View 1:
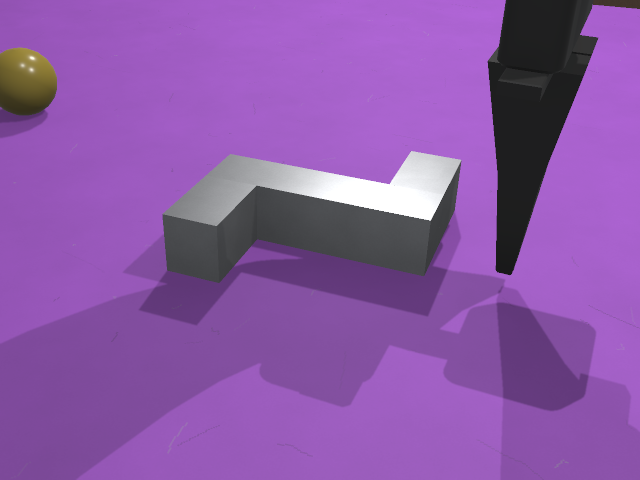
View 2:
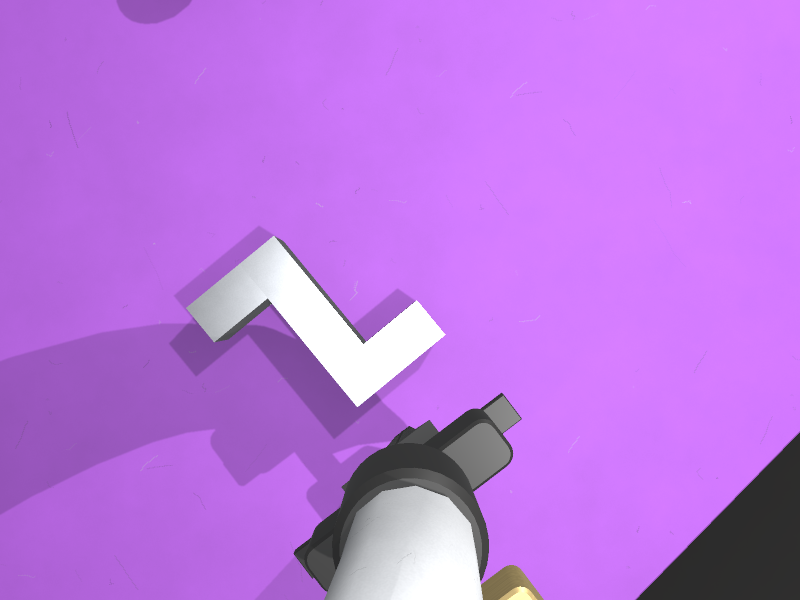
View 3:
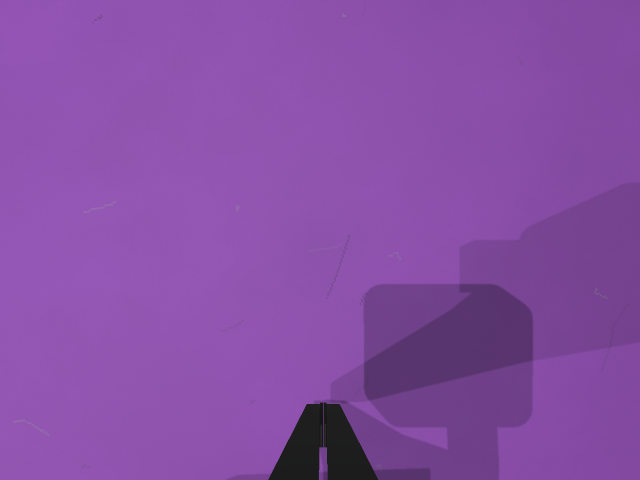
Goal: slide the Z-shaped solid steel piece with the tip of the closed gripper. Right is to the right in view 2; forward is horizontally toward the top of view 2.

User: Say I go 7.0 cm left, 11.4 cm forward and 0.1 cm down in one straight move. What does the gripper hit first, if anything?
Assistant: The Z-shaped solid steel piece
